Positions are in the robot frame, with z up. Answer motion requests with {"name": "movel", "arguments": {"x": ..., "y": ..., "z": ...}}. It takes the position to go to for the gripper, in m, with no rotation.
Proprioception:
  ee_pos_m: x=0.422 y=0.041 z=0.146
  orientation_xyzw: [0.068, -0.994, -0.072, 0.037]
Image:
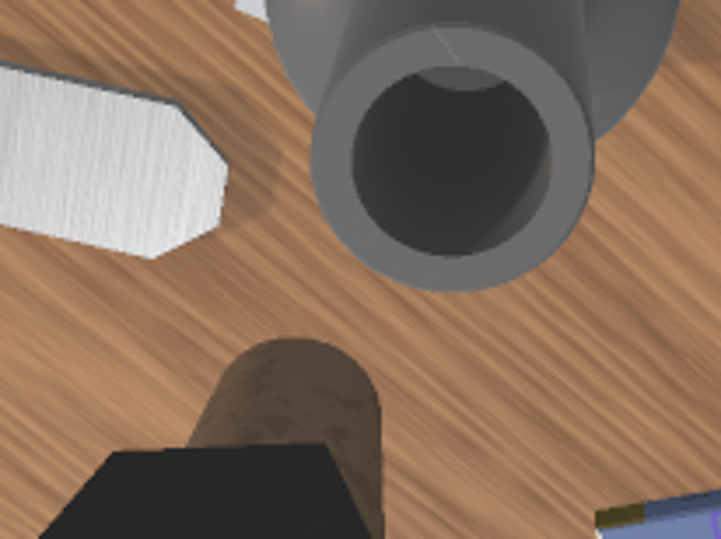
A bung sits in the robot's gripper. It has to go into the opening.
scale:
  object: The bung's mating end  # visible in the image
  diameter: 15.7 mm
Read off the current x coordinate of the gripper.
0.422
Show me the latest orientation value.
[0.068, -0.994, -0.072, 0.037]
